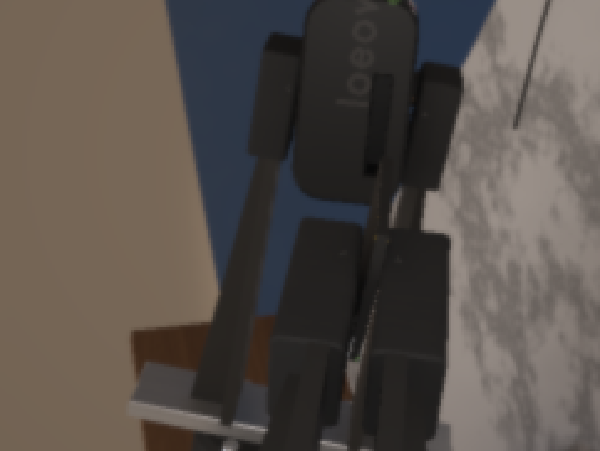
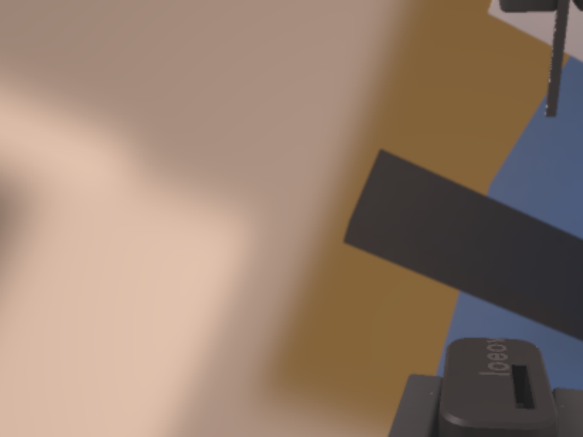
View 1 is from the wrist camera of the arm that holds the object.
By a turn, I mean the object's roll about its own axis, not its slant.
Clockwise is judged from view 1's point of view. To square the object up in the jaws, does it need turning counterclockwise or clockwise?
counterclockwise
